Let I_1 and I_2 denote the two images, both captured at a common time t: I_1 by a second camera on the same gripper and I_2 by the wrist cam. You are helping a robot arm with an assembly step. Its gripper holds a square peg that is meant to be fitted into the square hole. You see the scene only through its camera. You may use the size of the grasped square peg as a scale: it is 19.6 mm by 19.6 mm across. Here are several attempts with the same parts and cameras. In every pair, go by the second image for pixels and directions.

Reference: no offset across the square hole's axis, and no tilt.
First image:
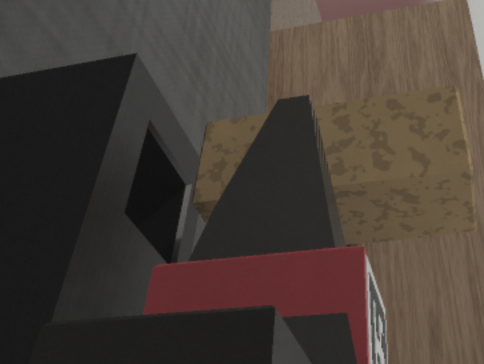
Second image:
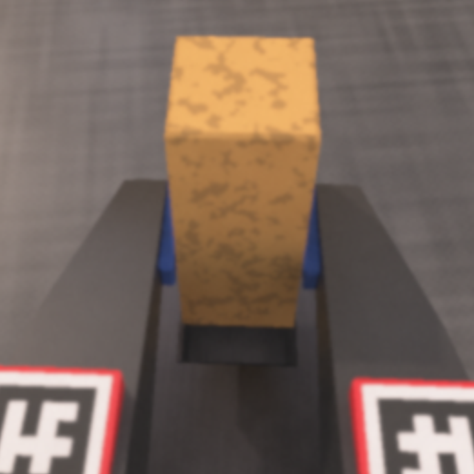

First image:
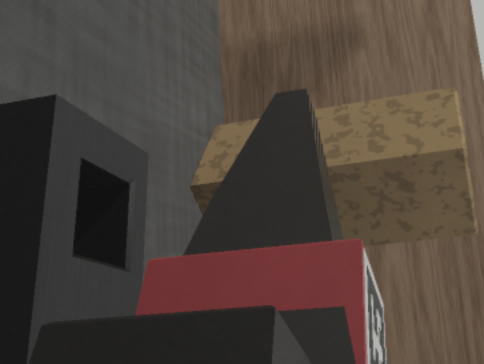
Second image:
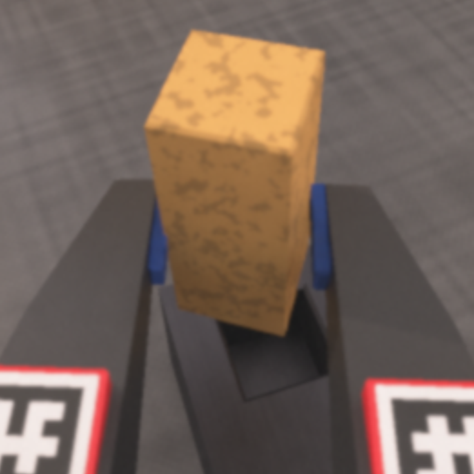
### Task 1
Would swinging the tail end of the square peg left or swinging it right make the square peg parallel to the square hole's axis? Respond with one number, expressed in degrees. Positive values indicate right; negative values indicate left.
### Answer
1

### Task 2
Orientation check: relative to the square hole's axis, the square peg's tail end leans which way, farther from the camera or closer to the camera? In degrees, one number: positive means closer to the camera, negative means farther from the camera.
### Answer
1

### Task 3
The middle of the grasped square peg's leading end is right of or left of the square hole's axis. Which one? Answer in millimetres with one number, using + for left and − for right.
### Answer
6.8

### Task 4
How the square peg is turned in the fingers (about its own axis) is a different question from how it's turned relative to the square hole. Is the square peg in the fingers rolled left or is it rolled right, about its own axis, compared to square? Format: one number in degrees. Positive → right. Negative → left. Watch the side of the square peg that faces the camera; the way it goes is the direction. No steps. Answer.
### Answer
-15

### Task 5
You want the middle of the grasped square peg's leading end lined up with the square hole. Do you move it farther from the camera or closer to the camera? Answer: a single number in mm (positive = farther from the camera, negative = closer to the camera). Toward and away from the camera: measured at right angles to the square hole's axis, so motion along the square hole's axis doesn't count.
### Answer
3.2
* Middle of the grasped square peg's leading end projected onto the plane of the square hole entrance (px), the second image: [244, 350]
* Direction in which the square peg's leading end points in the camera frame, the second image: [0.05, 0.64, 0.77]

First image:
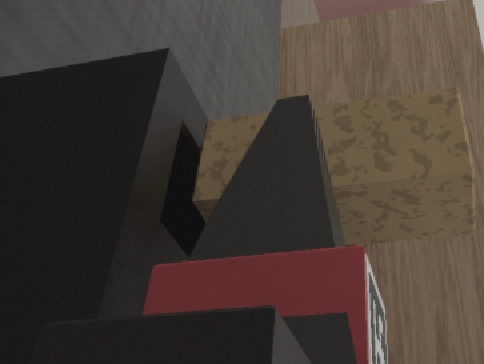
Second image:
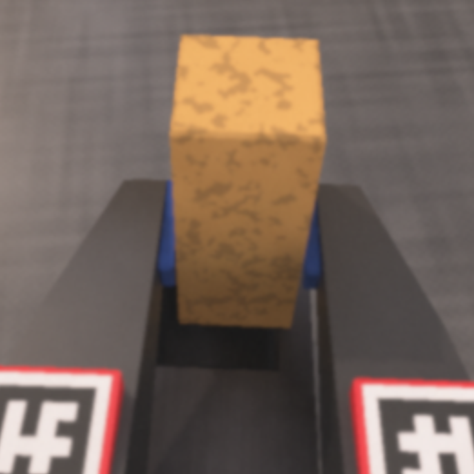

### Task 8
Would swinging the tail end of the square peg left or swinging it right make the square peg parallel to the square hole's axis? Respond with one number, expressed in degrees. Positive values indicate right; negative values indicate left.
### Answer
-1

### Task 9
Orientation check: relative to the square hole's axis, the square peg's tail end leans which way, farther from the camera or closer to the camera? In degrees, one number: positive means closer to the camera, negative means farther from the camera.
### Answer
0

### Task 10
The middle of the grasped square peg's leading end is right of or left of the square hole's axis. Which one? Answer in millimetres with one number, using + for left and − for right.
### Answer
-3.6

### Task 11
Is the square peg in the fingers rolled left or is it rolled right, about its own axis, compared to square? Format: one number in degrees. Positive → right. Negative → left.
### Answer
0

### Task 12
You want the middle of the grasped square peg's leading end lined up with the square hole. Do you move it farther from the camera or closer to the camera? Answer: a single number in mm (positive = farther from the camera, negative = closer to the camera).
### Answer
-5.4
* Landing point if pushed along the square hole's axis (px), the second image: [235, 284]
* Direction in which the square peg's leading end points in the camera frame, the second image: [-0.01, 0.65, 0.76]
